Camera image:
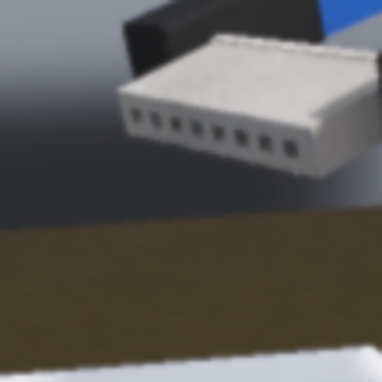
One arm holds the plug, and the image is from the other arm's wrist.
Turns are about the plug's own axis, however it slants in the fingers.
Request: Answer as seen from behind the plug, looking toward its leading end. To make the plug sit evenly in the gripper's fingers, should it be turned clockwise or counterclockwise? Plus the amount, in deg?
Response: 0 degrees
